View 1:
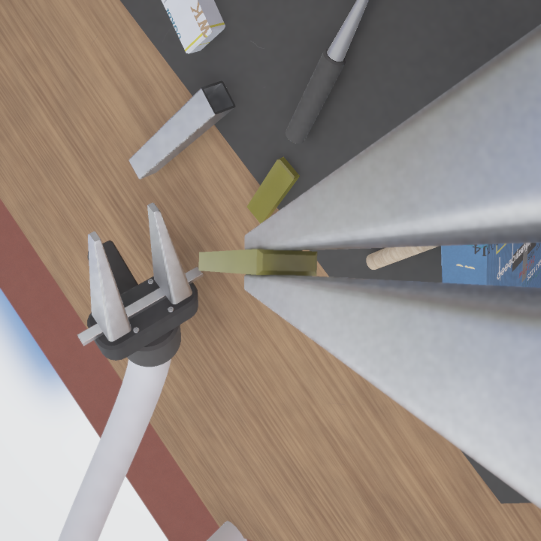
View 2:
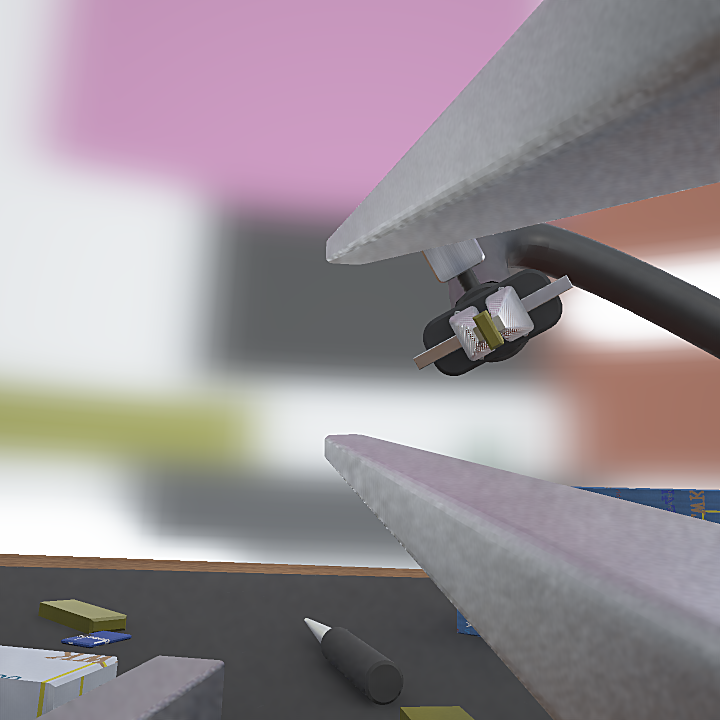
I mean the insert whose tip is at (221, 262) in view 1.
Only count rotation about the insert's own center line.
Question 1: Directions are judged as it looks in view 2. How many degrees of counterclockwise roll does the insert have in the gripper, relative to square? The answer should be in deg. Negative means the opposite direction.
+1
